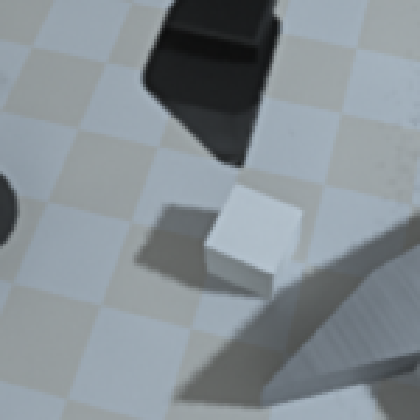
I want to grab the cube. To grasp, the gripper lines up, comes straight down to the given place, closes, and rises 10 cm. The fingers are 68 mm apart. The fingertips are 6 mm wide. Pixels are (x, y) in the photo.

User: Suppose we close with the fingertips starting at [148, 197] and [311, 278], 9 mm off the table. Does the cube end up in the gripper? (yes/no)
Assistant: yes
